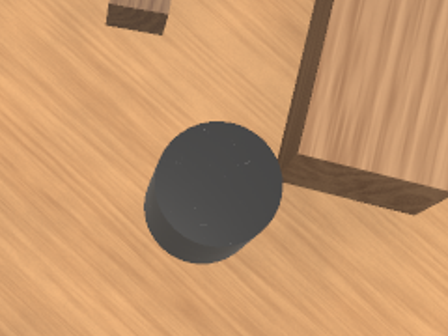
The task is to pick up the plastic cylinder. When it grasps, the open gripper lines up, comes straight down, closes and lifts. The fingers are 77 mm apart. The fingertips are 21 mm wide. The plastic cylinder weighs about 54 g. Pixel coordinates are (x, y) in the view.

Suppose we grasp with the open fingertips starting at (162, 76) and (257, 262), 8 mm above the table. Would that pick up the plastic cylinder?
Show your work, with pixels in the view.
Way in: clear.
The fingers overlap it by 34 mm from their tips.
Width at the pads: 42 mm
Once gripped, the pads press on it head-on.
Weight: about 54 g
Center of mass: (209, 196), 8 mm horizontally from the middle of where it's gripped
The pads can hold that.
Answer: Yes
